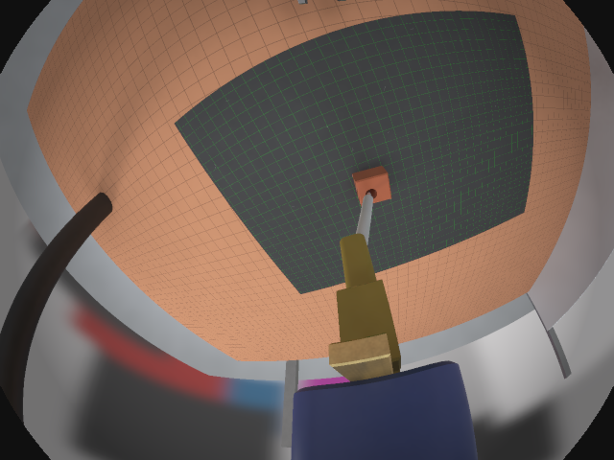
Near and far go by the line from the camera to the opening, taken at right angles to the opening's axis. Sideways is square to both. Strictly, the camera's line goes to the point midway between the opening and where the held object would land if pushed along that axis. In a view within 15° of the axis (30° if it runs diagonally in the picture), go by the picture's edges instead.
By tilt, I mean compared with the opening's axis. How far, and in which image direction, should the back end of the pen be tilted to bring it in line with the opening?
13° to the right
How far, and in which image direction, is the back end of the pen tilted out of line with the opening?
13° to the left
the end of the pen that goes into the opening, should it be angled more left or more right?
left
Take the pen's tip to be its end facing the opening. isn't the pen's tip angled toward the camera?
no
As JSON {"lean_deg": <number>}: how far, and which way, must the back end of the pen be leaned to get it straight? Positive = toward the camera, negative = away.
{"lean_deg": -12}
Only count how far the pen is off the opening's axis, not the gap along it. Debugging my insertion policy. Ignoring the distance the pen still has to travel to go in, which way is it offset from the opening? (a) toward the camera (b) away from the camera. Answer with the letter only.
a
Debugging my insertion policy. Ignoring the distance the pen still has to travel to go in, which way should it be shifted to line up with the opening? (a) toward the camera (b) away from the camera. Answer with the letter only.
b
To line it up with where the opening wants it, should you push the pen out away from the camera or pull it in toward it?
Push out
